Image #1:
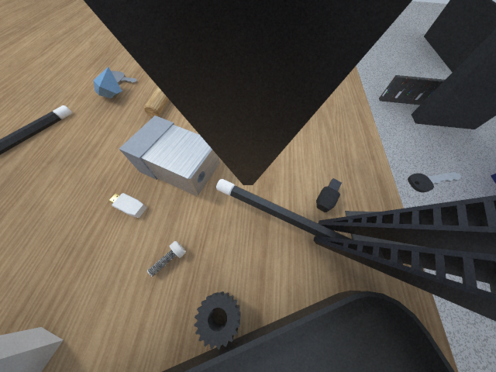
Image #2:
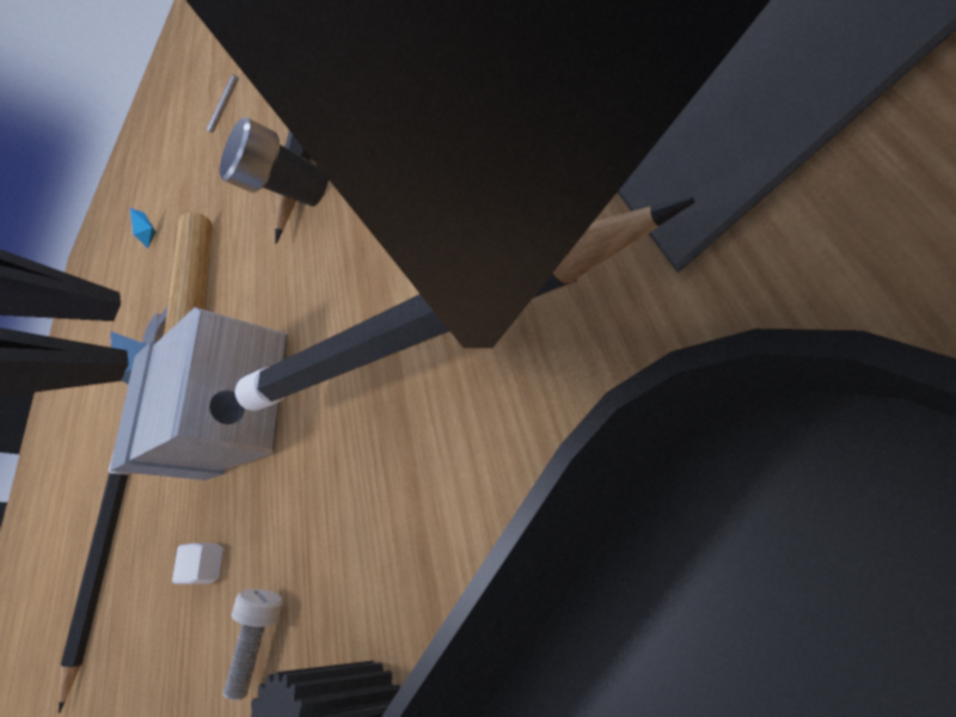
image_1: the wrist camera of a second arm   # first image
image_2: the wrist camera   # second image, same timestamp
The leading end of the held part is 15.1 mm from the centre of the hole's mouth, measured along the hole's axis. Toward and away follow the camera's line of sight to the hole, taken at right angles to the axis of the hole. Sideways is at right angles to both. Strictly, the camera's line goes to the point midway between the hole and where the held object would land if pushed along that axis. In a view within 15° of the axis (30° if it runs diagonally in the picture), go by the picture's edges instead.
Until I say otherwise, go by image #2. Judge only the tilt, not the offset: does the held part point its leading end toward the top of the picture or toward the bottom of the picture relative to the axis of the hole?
up

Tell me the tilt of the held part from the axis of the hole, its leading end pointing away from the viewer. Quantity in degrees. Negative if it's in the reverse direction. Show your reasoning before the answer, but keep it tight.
Leading end at (251, 393)
50 mm back along its center line: (358, 346)
If it were straight, that would be at (349, 342)
The difference has a component of 6.8 px away from the viewer
At about 3.86 px/mm, that's 6.8 / 3.86 = 1.8 mm
Its rear end leans asin(1.8 / 50) = 2° that way, so its leading end points toward the viewer
Answer: -2

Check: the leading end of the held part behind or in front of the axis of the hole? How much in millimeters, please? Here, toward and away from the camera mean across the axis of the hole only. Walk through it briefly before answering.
Image #2: leading end at (251, 393), hole at (227, 407)
Image #1: leading end at (218, 183), hole at (201, 177)
Let g be the gap along the axis, d the offset away from image #2's camera, and s the offset downward in image #2
s ≈ -0.3 mm
In image #2 it looks 6.8 mm out along the axis: 0.4 g + 0.92 d = 6.8
In image #1 it looks 14.1 mm out along the axis: 0.91 g + 0.41 d + 0.11 s = 14.1
Solving: g = 15.2 mm, d = 0.8 mm
Answer: behind, 0.8 mm

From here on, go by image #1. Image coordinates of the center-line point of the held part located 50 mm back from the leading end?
(278, 211)

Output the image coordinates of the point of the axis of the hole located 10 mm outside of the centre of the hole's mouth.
(212, 181)

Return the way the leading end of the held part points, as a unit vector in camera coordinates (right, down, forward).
[-0.90, -0.41, 0.14]

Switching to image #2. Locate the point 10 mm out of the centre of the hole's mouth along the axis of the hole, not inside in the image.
(241, 400)

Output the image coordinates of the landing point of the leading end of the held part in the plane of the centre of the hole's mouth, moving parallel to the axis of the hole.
(229, 405)

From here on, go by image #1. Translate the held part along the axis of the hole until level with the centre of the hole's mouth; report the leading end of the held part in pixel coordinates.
(202, 176)

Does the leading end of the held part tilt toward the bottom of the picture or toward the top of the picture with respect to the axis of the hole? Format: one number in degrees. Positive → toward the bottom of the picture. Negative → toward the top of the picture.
-1
